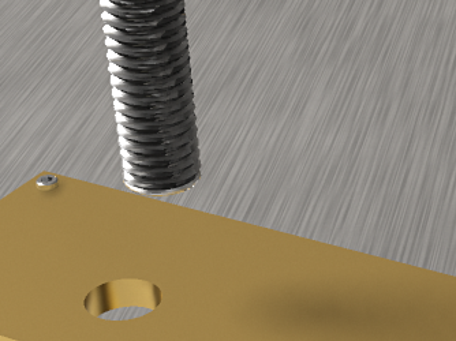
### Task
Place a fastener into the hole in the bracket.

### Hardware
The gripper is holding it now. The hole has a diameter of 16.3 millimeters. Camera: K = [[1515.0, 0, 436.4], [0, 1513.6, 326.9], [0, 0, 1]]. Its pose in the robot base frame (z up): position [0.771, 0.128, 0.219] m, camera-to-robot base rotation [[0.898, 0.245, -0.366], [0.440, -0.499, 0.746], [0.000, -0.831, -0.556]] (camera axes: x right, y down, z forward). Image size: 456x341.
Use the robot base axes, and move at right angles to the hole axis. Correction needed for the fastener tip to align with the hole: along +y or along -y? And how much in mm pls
5.5 mm -y

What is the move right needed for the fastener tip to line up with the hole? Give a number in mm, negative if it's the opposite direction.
-10.9

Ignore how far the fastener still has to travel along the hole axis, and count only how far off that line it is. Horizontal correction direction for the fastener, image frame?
left

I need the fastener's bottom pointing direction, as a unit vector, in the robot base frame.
[0.00, 0.00, -1.00]

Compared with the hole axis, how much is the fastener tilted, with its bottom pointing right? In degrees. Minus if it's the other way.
0

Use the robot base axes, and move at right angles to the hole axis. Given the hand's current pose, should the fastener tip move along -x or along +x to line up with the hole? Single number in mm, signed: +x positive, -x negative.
-9.6

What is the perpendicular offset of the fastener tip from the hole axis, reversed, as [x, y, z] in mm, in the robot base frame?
[-9.6, -5.5, 0.0]

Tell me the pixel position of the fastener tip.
(162, 178)

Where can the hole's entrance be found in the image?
(123, 299)

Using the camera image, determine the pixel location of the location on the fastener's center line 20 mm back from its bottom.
(152, 87)

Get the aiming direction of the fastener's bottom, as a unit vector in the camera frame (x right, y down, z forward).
[0.00, 0.83, 0.56]

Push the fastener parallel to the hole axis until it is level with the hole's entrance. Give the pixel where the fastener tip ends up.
(176, 297)
